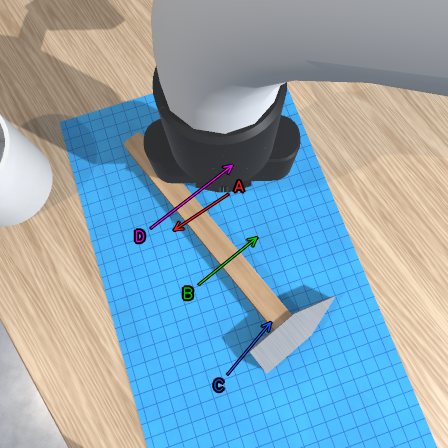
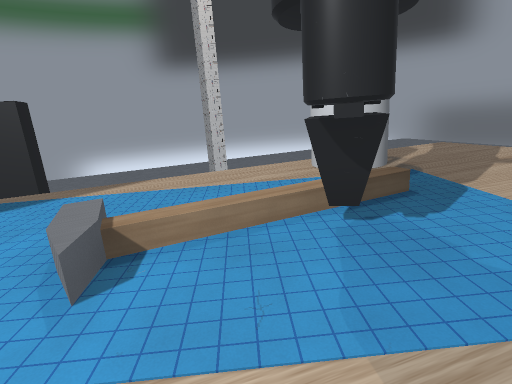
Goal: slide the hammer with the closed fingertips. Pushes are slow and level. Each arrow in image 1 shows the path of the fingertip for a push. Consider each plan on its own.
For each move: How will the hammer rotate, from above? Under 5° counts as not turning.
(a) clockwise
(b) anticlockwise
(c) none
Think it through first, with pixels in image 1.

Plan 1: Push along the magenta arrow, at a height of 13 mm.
Center of mass: (275, 318)
Path: (151, 228) to (232, 165)
Looking along the push, its line passes 128 mm left of the center of mass.
Pushing on the left turns it clockwise.
Answer: a

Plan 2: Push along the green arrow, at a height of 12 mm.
Center of mass: (275, 318)
Path: (198, 284) to (256, 237)
Looking along the push, its line passes 63 mm left of the center of mass.
Pushing on the left turns it clockwise.
Answer: a
